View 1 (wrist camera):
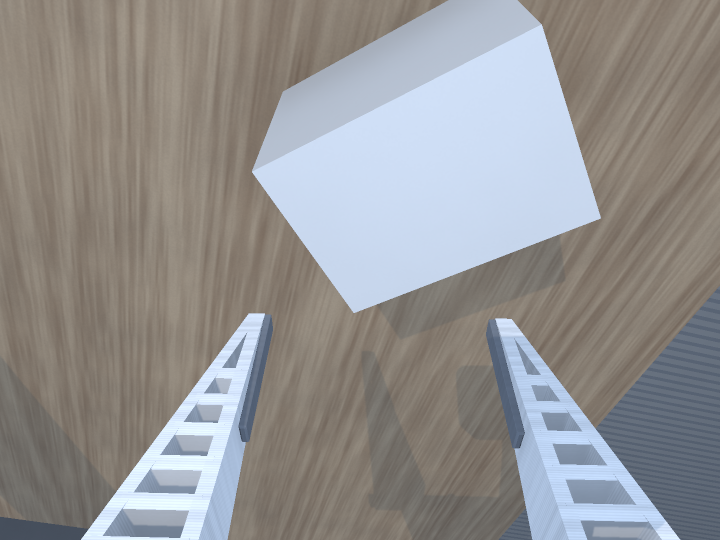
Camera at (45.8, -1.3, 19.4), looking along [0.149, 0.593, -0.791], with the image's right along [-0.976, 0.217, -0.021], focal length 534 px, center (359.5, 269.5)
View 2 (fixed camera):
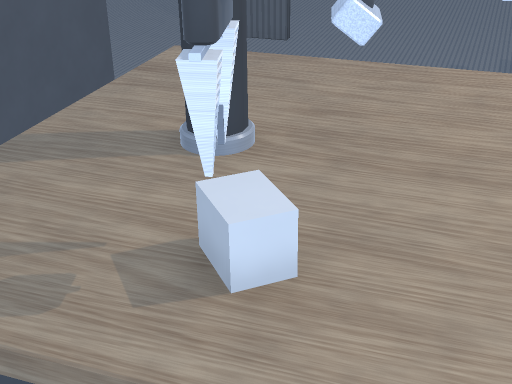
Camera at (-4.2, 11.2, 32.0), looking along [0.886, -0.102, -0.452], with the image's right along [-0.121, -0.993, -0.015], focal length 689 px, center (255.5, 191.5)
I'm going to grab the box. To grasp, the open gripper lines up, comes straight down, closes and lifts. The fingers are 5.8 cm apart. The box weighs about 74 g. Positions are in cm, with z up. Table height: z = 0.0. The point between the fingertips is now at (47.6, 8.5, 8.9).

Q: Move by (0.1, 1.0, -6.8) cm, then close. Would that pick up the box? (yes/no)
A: no

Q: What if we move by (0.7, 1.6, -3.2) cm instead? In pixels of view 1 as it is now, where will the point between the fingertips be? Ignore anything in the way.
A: (367, 295)

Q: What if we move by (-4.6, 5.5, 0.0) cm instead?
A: (554, 427)

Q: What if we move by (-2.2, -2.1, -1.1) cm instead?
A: (447, 224)

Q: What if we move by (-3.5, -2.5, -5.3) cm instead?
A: (472, 134)

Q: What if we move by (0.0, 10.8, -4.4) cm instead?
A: (424, 425)

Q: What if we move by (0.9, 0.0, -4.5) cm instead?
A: (352, 235)

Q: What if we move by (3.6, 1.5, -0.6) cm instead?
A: (275, 361)

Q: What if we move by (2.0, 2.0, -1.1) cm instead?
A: (329, 353)
